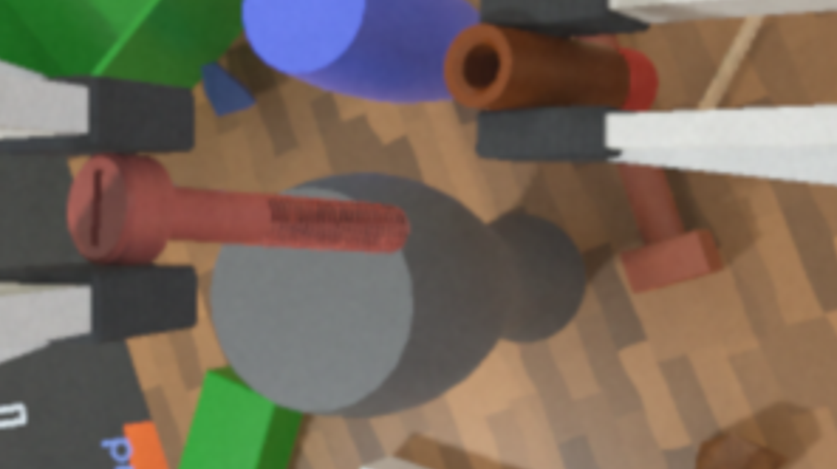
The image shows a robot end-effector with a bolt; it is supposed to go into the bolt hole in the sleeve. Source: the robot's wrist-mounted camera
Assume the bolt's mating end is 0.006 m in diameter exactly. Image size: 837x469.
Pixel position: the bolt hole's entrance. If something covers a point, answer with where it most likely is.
(476,65)

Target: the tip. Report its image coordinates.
(391,229)

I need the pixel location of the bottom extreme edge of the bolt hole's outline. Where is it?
(474,89)

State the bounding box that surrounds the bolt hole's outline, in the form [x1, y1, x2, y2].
[458, 42, 495, 89]

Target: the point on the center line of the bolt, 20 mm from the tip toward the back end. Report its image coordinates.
(268,220)

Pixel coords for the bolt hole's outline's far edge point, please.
(458,65)

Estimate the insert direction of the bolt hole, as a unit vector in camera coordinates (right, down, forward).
[0.80, 0.02, 0.61]

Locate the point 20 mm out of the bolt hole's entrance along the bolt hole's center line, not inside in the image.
(373,51)

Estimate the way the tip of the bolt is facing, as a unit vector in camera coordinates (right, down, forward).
[0.79, 0.05, 0.61]

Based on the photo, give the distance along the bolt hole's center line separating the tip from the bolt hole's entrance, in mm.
22 mm

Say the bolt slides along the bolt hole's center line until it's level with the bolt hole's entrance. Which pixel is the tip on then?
(504,231)

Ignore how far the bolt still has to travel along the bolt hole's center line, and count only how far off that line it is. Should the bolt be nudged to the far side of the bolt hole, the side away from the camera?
Yes

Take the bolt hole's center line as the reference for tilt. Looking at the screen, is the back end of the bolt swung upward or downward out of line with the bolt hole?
upward

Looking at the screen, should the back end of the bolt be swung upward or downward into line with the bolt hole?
downward

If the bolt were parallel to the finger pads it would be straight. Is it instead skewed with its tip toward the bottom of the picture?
yes
